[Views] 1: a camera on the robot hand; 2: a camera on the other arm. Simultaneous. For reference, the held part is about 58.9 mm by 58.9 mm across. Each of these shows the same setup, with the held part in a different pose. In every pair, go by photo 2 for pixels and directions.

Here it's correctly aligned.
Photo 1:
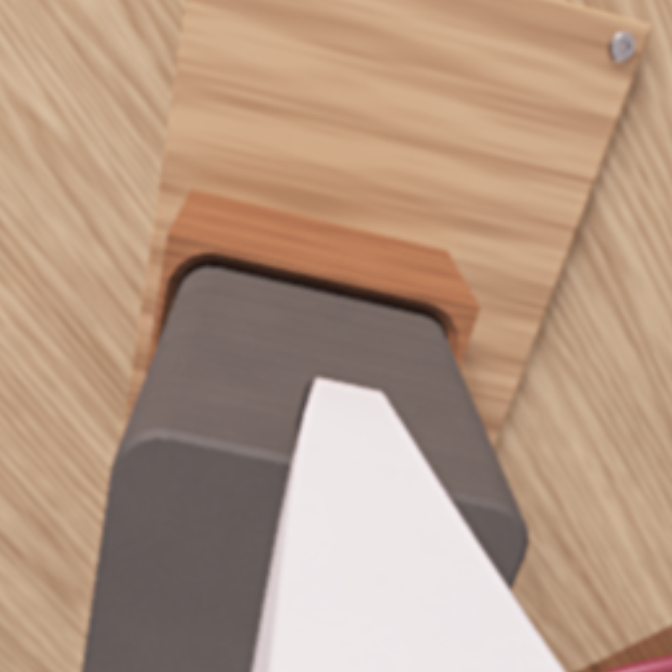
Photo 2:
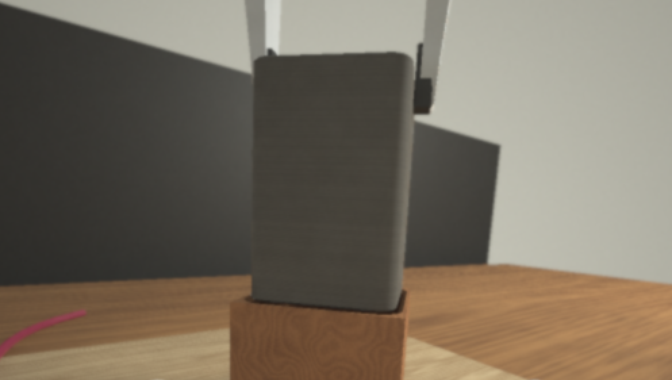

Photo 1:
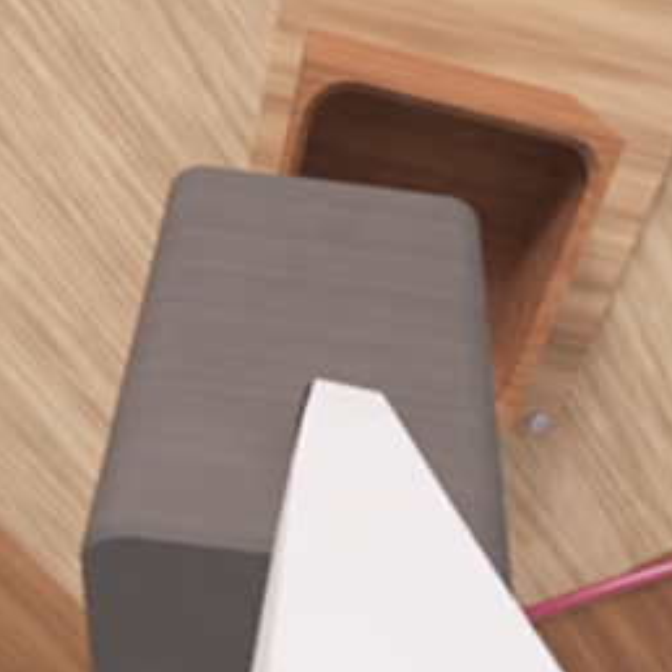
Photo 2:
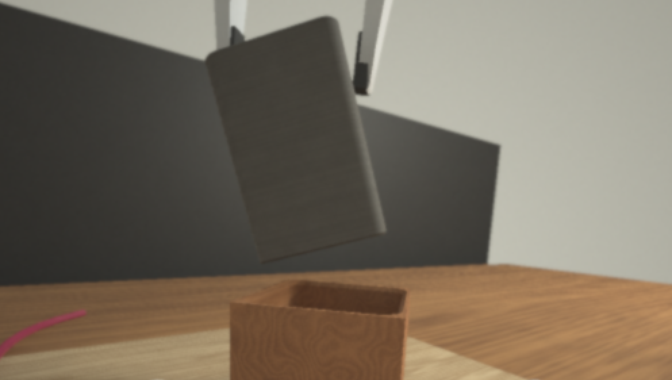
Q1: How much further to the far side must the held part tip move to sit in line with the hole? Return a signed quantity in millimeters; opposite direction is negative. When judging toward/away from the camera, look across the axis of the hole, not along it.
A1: -24
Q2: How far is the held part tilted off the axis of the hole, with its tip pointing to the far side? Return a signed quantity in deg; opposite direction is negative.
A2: -2
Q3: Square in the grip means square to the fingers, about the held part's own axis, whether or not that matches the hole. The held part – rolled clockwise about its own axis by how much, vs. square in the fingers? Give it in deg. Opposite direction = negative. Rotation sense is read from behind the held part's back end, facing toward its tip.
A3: -6
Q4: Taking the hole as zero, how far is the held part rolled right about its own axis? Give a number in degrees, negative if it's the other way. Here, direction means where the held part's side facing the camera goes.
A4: 6
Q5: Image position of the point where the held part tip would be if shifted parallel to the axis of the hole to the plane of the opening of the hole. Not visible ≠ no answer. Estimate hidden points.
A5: (327, 285)
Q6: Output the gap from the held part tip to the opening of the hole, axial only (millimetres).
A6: 20

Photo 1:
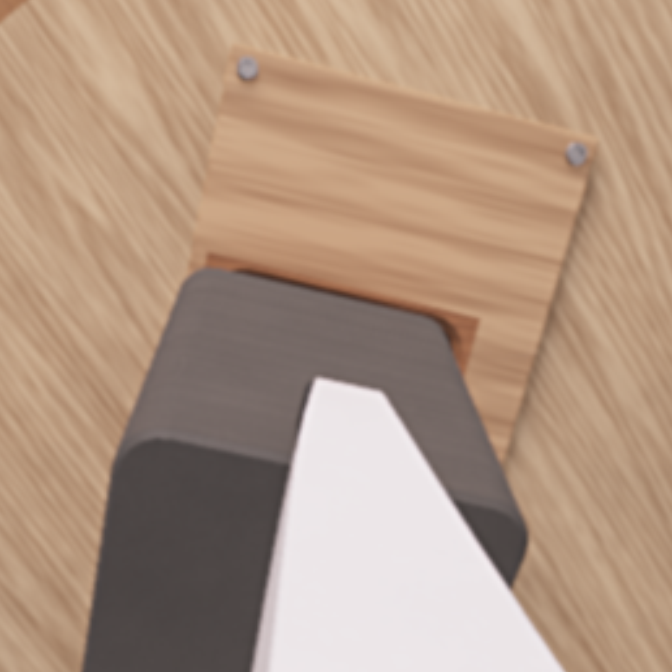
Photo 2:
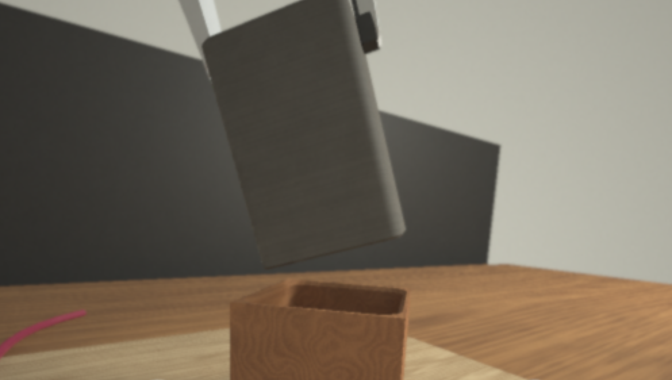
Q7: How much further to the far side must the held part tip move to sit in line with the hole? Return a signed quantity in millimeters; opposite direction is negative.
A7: -6
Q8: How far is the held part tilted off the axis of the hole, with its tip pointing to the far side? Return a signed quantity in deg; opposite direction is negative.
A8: -2
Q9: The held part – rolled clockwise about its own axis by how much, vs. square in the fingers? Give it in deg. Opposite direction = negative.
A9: 0
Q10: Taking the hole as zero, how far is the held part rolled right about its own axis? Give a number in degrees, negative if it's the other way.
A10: 0
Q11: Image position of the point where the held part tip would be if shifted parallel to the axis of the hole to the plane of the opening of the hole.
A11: (339, 292)
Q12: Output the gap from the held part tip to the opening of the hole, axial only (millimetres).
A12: 20

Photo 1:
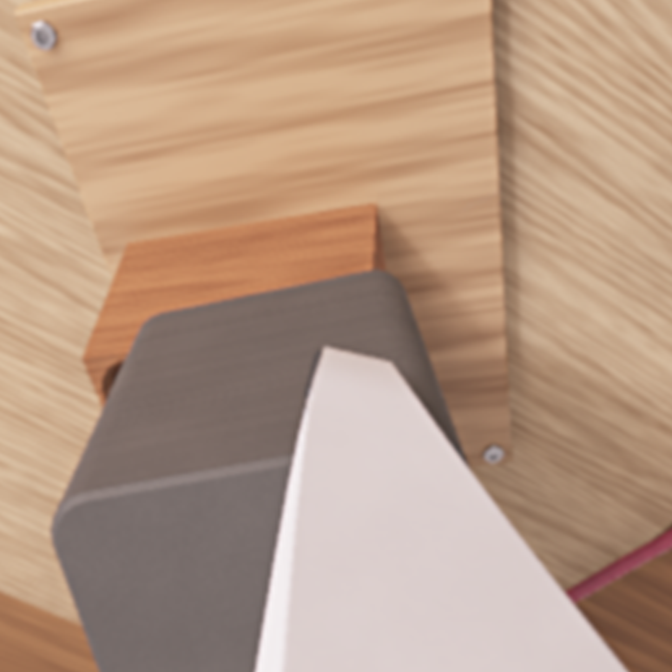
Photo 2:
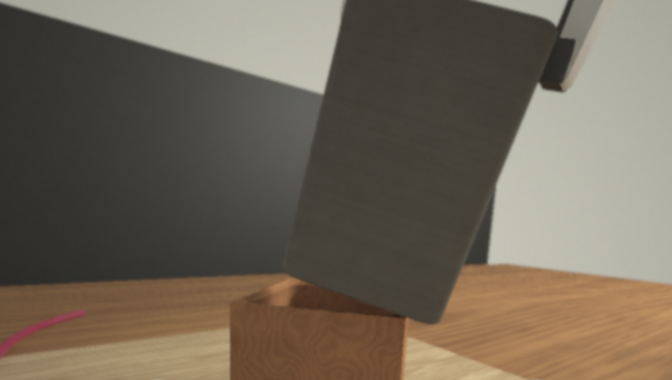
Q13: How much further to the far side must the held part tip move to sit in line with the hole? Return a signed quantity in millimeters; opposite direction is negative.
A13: 17
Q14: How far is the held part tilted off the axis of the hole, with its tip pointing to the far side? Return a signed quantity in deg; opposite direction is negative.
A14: 11
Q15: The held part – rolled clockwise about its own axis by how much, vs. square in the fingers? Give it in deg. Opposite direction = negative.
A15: -24
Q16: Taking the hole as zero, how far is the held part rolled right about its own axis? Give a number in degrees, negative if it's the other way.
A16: 0
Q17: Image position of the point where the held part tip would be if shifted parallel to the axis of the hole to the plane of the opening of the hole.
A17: (367, 303)
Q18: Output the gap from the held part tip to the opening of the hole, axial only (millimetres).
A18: 11

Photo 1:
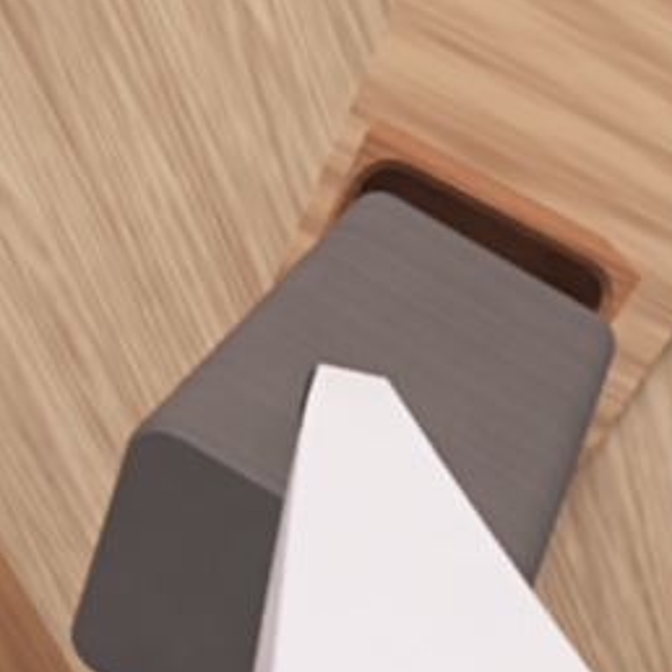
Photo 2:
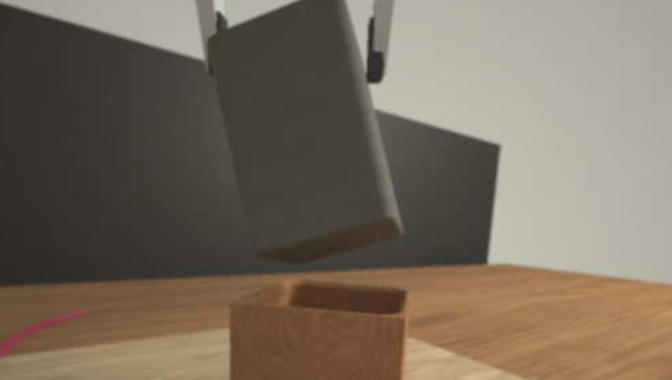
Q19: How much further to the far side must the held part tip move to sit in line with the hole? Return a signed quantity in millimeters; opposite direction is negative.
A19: 0
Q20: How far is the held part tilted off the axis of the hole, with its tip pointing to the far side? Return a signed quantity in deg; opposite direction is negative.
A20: -12
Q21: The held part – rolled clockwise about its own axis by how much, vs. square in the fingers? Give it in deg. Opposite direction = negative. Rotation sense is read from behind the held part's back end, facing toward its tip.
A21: 13
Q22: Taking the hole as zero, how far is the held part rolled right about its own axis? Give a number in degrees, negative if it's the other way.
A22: 0
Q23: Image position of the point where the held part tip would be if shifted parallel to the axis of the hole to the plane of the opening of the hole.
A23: (333, 294)
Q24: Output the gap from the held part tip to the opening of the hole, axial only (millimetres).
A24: 22
